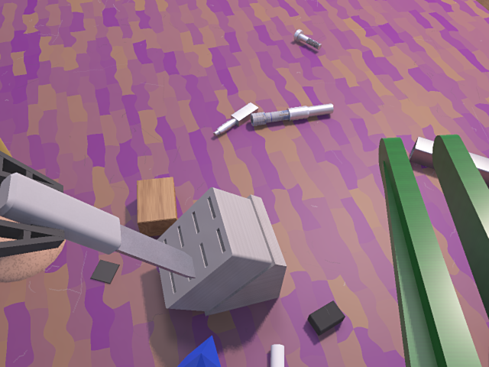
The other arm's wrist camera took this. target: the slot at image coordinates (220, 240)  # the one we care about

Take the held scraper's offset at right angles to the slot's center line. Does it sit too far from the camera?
No.

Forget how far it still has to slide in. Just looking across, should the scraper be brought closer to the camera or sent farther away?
farther away

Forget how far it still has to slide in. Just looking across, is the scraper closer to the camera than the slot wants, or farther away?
closer

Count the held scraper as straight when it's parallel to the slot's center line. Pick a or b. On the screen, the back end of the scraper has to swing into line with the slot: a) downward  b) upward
a

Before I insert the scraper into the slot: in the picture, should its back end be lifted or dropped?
Dropped

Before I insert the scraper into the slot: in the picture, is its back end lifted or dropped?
Lifted

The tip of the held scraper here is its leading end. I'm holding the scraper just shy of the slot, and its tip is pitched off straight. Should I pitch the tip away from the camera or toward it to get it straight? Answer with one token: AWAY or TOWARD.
TOWARD

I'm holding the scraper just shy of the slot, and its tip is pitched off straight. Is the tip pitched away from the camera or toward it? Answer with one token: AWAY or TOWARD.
AWAY

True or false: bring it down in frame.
False

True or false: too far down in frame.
True

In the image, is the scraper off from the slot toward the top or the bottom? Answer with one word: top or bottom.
bottom
